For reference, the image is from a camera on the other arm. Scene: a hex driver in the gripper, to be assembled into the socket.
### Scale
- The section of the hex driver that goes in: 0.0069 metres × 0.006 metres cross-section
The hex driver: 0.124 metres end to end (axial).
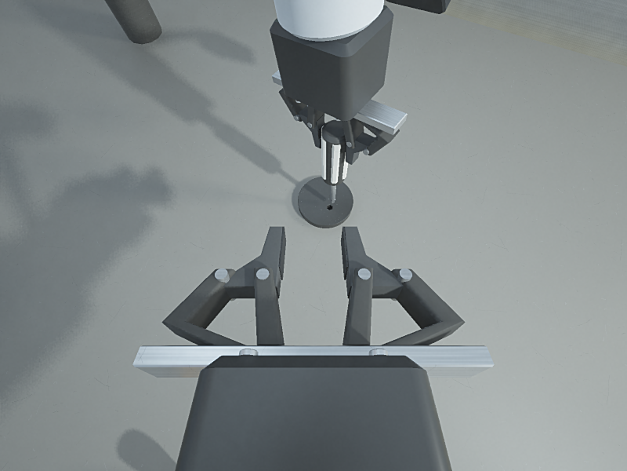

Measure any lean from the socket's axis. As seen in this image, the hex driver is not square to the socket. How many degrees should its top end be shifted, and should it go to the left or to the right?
2 degrees, to the right
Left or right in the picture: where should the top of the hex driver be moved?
Right
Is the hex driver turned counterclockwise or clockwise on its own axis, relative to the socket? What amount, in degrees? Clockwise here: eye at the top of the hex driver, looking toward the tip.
Can't tell exactly from this view: somewhere between 27° clockwise and 22° counterclockwise. A closer look or another angle would help.
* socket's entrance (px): (329, 207)
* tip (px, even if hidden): (332, 201)
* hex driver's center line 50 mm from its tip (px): (333, 179)
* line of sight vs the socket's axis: 27°
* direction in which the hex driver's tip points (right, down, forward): [0.04, 0.34, 0.94]
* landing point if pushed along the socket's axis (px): (331, 204)
